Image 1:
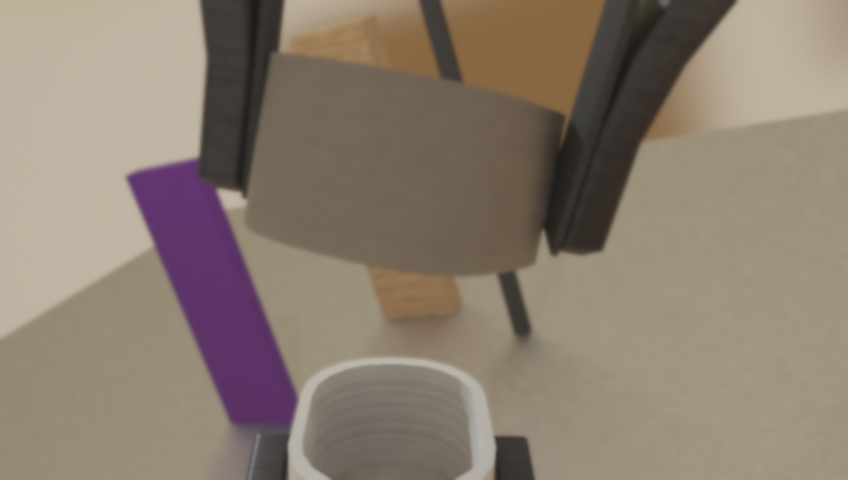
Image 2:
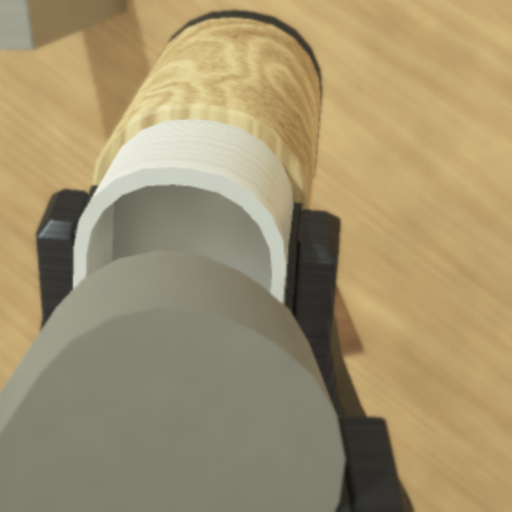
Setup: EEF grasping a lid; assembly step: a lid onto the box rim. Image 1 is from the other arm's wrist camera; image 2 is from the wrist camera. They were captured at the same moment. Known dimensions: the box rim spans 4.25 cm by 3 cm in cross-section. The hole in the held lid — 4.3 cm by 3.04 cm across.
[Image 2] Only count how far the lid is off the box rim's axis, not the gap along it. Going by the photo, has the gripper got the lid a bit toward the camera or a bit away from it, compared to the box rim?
A bit away from the camera, 2.1 mm.
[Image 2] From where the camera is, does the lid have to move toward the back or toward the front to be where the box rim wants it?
front
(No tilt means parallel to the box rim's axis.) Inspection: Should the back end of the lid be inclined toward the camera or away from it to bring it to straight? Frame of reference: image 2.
The back end should be inclined 11.5° away from the camera.
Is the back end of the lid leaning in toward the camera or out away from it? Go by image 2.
toward
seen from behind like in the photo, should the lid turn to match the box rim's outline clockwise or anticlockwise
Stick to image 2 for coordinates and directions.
anticlockwise
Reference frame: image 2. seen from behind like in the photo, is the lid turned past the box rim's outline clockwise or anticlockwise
clockwise
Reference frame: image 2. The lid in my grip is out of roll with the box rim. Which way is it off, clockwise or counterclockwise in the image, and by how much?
Clockwise, by 30.1°.
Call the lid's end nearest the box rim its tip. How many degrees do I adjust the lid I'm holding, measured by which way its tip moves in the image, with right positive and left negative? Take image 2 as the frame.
6.5°
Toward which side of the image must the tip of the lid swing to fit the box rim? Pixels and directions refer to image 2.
Right
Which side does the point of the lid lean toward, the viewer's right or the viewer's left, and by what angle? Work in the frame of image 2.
The viewer's left, 6.5°
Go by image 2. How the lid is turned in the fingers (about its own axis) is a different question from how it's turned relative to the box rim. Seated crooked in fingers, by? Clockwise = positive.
+31.1°
